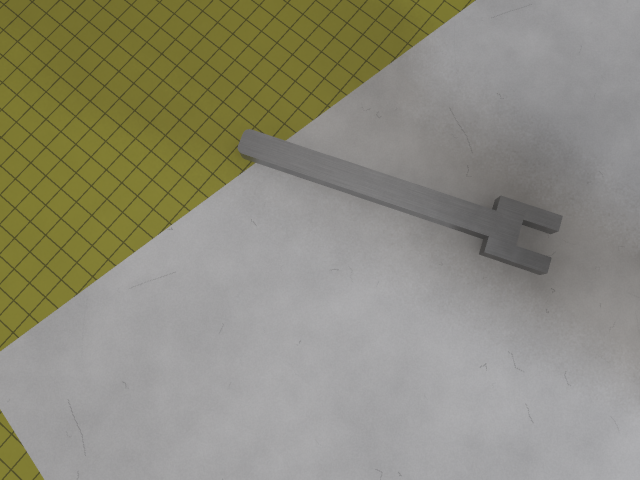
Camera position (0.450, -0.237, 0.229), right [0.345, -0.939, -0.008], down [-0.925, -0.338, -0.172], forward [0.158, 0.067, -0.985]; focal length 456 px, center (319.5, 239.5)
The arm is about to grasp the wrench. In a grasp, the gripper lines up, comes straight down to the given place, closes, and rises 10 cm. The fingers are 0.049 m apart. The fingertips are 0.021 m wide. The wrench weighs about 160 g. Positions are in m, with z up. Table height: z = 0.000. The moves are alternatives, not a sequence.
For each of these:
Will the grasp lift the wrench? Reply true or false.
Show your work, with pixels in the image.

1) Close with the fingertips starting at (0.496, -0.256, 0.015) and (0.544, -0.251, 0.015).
Open fingertips: (394, 241) and (416, 146)
Their height above the table: 0.015 m
Way in: clear.
Between the pads: nothing. They close 0.007 m short of it.
Answer: false

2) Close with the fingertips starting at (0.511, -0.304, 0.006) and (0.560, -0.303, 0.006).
Open fingertips: (493, 249) and (519, 159)
Their height above the table: 0.006 m
Way in: a finger hits the wrench at (512, 255).
Answer: false

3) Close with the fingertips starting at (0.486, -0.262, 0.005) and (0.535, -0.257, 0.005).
Open fingertips: (396, 267) and (418, 174)
Their height above the table: 0.005 m
Way in: clear.
The fingers overlap it by 0.003 m from their tips.
Width at the pads: 0.013 m
Once gripped, the pads press on it head-on.
Weight: about 160 g
Center of mass: (407, 197), 0.002 m horizontally from the middle of where it's gripped
The pads can hold that.
Answer: true

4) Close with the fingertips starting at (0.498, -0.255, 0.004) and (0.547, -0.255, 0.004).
Open fingertips: (392, 240) and (422, 152)
Their height above the table: 0.004 m
Way in: clear.
The fingers overlap it by 0.004 m from their tips.
Width at the pads: 0.013 m
Once gripped, the pads press on it head-on.
Weight: about 160 g
Center of mass: (407, 197), 0.001 m horizontally from the middle of where it's gripped
The pads can hold that.
Answer: true

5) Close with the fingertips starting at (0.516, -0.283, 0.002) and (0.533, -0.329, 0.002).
Open fingertips: (453, 227) and (551, 226)
Their height above the table: 0.002 m
Way in: a finger hits the wrench at (453, 202).
Answer: false
